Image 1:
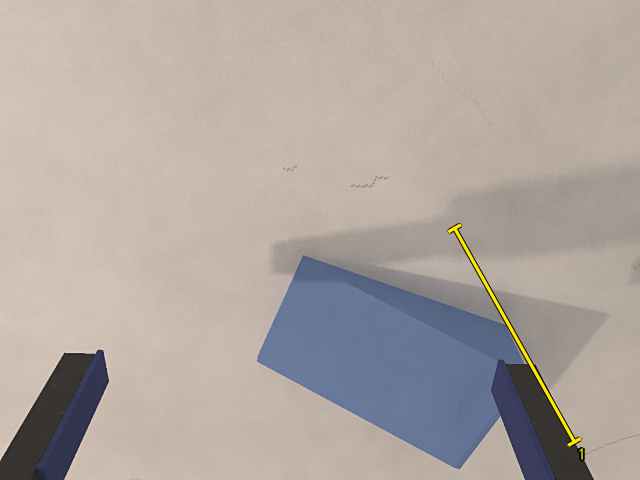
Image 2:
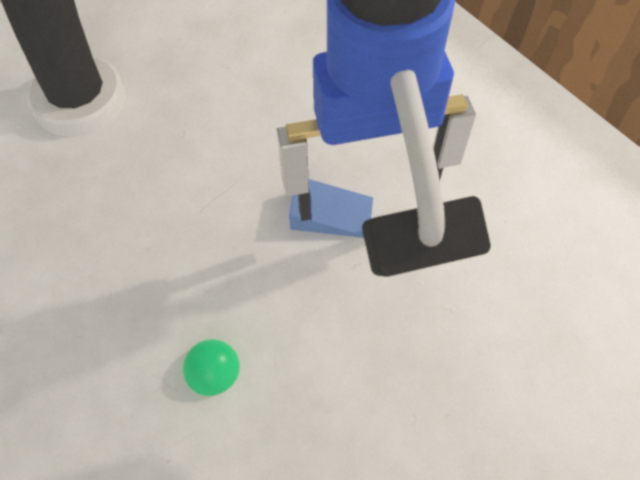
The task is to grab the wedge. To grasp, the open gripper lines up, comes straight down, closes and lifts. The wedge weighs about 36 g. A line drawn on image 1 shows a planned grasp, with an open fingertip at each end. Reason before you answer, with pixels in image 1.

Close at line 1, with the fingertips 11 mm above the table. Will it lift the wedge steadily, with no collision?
Open fingertips: [454, 228] and [574, 441]
Way in: clear.
The fingers overlap it by 13 mm from their tips.
They meet a corner or a slope.
That's too steep for friction to hold.
Answer: No
